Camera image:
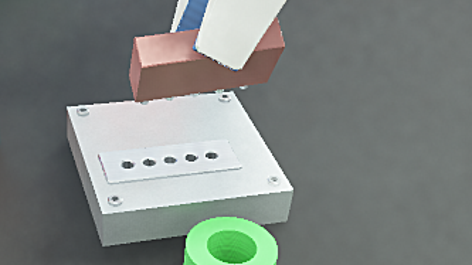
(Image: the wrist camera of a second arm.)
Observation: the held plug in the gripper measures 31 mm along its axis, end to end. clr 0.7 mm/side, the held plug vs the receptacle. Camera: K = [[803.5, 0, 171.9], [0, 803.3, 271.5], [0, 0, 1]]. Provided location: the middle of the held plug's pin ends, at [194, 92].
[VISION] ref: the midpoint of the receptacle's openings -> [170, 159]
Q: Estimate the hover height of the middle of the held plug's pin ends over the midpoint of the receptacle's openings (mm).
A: 40.6
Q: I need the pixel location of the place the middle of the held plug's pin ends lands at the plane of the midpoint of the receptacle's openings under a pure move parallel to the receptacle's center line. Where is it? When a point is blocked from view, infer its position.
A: [184, 195]
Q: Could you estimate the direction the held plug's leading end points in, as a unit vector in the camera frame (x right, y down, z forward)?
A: [-0.12, 0.23, 0.97]
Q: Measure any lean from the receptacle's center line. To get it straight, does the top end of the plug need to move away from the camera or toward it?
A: Away
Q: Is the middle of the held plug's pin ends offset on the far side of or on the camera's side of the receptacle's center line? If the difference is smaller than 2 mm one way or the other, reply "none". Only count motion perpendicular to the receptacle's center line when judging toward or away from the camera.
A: camera's side
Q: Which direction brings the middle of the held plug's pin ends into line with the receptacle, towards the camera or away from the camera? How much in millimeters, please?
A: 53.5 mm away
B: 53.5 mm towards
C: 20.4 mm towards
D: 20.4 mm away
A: D
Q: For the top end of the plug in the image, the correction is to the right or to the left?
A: left
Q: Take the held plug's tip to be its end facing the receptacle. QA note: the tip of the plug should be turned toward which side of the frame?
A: Right
